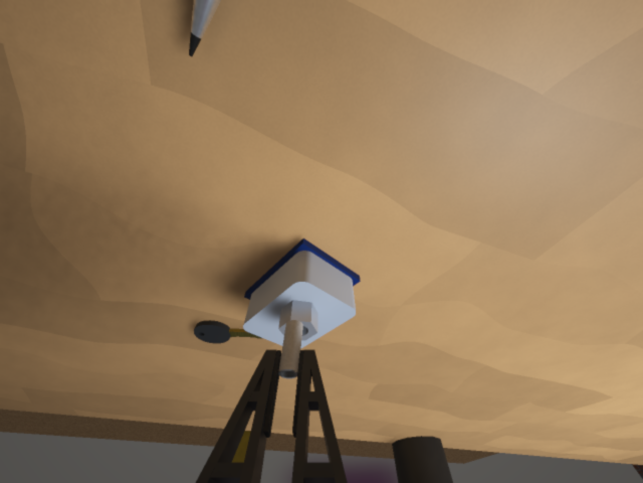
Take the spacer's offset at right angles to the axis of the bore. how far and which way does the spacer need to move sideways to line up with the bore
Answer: 1.8 mm right
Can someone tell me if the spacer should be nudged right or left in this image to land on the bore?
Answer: It should be nudged right.
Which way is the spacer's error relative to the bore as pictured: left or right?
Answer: Left
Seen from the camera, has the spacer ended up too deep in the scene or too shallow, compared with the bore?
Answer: Too shallow
